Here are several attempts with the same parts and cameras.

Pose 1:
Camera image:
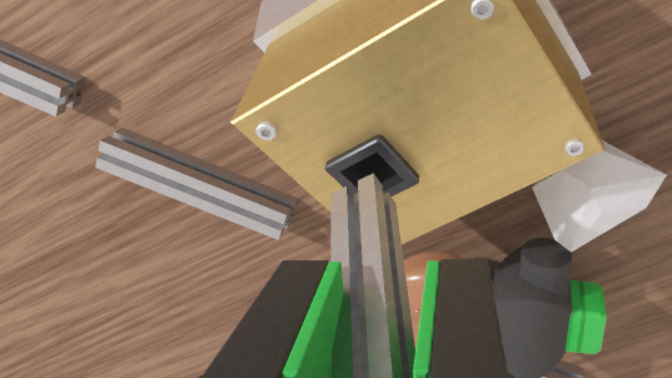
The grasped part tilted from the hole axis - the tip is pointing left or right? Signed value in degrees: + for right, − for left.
-9
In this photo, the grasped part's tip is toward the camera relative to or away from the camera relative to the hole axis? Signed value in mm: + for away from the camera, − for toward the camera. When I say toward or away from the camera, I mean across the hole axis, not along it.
-1
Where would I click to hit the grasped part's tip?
(364, 198)
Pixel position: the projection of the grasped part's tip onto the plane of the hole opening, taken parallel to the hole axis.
(368, 172)

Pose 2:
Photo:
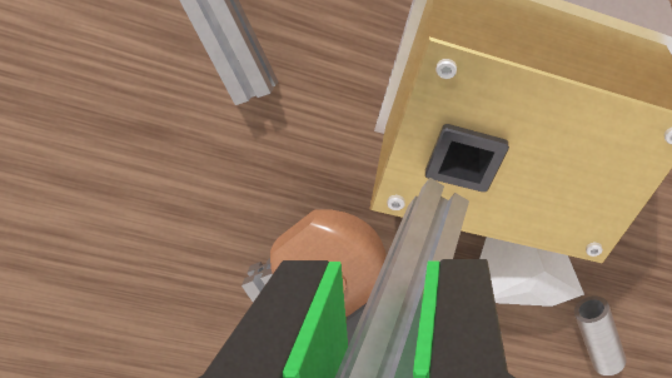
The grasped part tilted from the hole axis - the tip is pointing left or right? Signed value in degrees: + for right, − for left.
11
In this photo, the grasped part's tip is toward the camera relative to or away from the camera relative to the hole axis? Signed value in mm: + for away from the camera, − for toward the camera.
3
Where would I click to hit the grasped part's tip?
(438, 203)
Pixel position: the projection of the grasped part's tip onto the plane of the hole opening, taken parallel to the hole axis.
(440, 170)

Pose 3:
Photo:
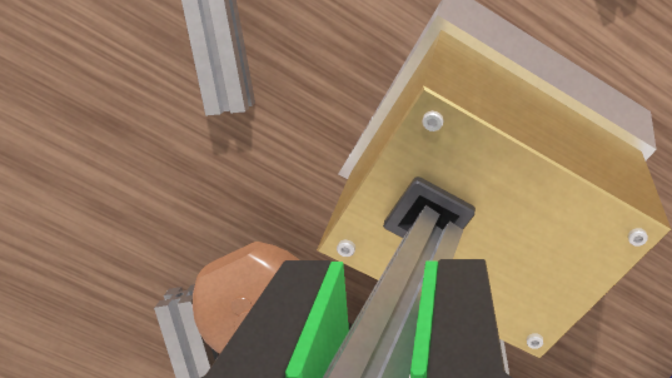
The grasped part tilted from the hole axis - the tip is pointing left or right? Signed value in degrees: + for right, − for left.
7
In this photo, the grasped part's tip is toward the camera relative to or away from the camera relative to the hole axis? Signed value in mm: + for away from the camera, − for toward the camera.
2
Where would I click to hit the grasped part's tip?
(432, 234)
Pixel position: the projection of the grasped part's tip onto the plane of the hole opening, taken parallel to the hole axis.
(433, 228)

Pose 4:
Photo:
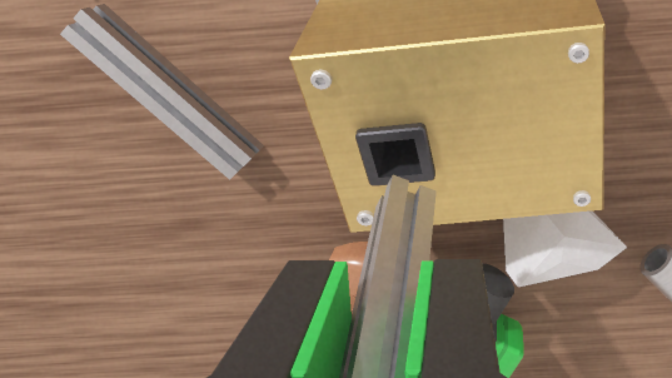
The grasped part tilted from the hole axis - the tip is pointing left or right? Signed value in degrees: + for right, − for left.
1
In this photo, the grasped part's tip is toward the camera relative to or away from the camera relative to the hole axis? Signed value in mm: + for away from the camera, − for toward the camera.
2
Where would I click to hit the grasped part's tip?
(405, 198)
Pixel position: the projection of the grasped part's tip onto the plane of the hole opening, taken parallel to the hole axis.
(410, 167)

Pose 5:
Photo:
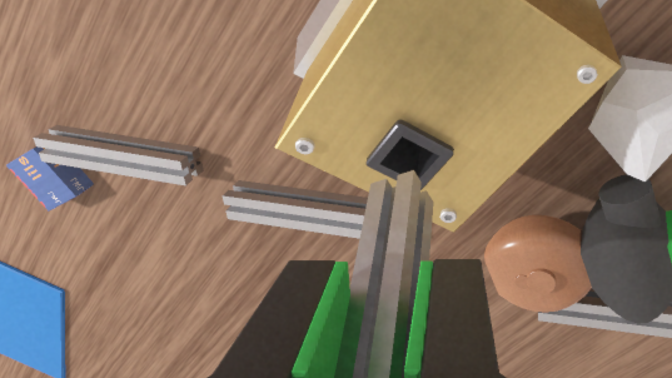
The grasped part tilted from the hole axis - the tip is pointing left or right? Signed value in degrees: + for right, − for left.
0
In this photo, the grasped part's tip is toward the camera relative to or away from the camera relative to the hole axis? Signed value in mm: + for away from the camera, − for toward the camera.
-4
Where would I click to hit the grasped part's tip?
(402, 192)
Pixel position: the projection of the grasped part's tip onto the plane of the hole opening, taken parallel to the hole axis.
(408, 147)

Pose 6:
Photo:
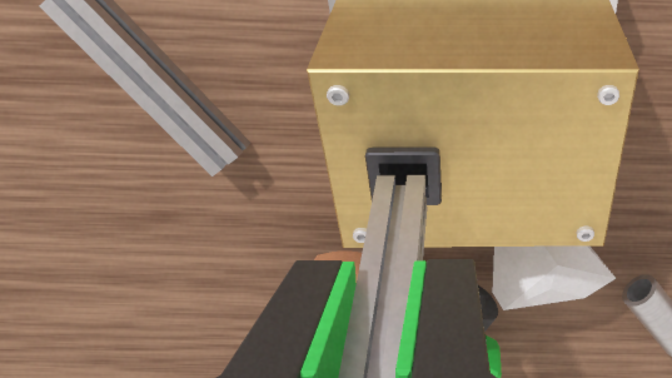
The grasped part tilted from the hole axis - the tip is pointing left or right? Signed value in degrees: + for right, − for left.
0
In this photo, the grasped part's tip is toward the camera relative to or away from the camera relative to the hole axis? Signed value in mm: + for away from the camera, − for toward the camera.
0
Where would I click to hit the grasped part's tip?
(402, 192)
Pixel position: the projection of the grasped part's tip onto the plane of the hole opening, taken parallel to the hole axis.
(404, 181)

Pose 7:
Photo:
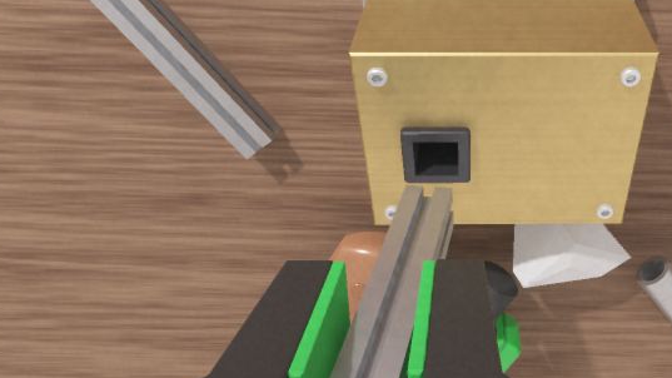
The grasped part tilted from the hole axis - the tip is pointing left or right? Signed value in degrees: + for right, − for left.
9
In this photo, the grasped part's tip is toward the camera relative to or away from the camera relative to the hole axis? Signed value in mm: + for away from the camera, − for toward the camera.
2
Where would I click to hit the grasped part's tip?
(430, 204)
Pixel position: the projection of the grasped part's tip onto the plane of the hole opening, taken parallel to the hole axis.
(433, 166)

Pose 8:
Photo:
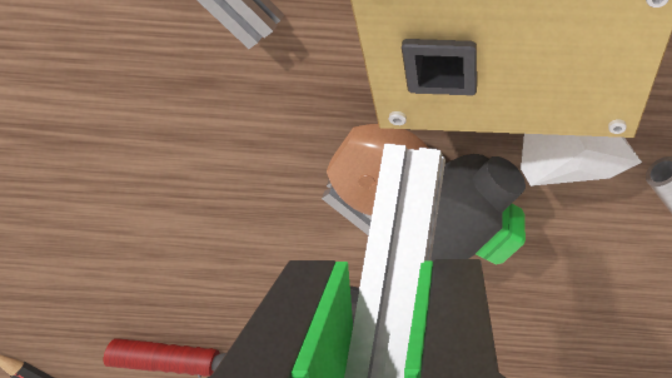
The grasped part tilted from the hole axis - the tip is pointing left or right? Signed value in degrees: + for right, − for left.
1
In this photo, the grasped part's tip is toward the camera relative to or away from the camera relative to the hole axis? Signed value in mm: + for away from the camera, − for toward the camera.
-5
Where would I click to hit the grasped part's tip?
(416, 152)
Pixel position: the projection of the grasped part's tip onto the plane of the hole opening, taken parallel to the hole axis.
(429, 56)
